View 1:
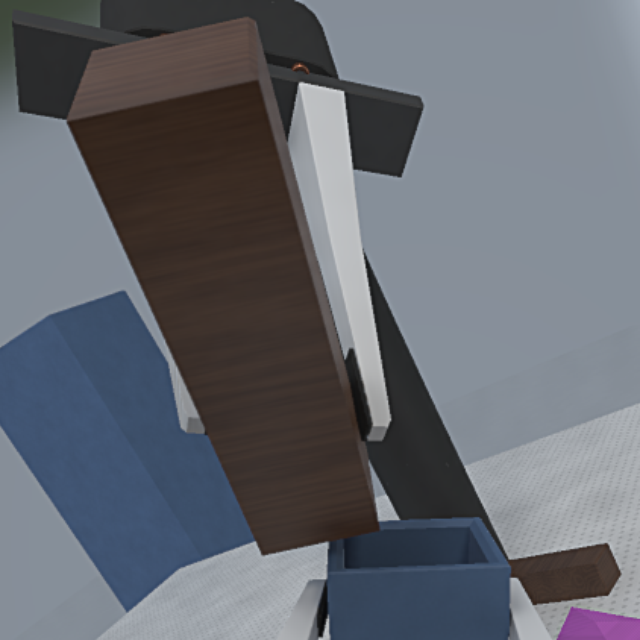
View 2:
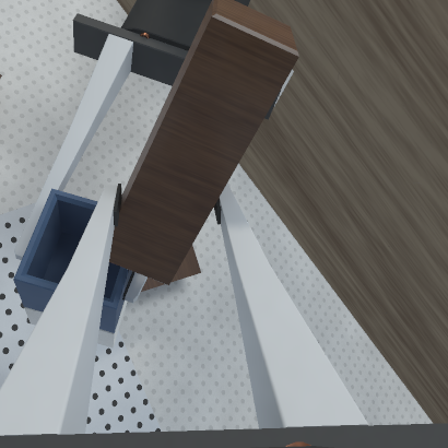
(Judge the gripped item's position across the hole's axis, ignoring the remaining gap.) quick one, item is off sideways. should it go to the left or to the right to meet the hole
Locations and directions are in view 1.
to the right

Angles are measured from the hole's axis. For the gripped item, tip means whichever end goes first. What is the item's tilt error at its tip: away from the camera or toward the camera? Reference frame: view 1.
The tip is off by 31.0° away from the camera.

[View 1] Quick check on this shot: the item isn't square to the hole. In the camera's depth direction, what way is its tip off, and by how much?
Away from the camera, 31.0°

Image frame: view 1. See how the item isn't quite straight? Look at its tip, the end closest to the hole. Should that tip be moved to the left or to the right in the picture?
Left

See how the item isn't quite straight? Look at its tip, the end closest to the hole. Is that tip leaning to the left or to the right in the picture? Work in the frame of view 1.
Right

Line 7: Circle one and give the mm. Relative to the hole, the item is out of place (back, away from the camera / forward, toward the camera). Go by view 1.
Forward, toward the camera, 1.0 mm

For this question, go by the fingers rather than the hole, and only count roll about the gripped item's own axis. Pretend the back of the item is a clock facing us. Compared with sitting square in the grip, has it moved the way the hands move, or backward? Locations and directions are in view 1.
It has moved the way the hands move, 7.4°.

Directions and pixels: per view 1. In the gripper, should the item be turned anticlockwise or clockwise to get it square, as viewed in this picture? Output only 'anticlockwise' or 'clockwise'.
anticlockwise

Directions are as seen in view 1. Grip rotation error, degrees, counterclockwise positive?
-7.4°
